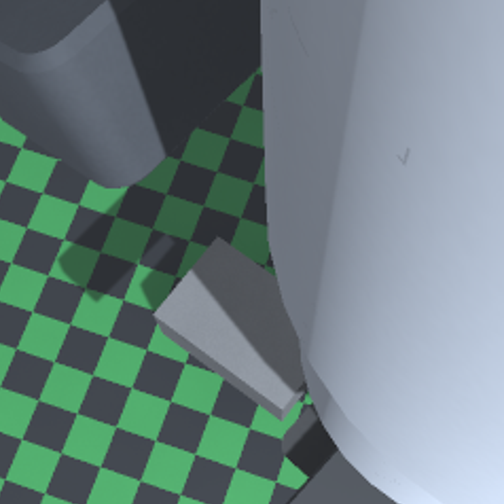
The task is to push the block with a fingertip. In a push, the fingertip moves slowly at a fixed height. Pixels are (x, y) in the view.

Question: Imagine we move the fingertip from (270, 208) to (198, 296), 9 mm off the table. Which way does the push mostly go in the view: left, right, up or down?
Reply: down

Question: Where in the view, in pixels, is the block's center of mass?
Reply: (250, 330)

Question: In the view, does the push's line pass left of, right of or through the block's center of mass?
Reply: Left of it

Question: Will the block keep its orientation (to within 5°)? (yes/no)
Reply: no
